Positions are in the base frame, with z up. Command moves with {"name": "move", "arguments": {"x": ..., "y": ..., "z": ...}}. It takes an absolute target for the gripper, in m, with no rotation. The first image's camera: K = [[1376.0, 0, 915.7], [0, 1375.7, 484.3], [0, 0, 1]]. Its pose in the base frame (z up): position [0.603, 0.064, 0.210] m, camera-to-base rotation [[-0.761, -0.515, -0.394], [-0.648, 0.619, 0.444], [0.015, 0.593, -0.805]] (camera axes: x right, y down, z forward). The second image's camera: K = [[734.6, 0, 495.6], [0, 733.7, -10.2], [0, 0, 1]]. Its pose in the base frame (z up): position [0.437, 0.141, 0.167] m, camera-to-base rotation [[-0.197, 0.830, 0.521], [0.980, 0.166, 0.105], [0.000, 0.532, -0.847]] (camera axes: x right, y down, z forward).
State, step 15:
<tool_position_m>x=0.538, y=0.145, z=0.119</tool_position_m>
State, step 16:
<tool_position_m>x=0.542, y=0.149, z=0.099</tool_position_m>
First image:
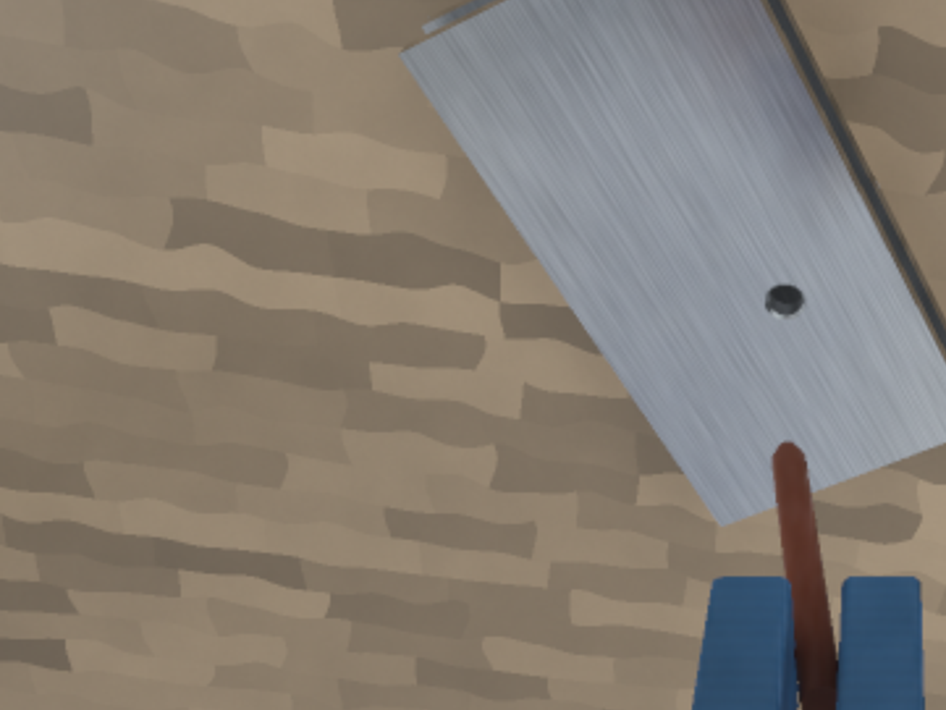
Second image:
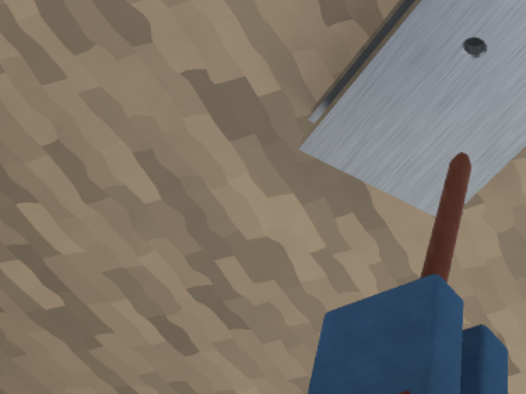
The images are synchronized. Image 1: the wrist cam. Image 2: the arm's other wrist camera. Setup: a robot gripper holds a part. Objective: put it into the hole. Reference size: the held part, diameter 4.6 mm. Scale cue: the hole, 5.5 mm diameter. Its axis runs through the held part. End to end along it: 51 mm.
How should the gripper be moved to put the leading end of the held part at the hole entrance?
{"name": "move", "arguments": {"x": 0.544, "y": 0.151, "z": 0.058}}
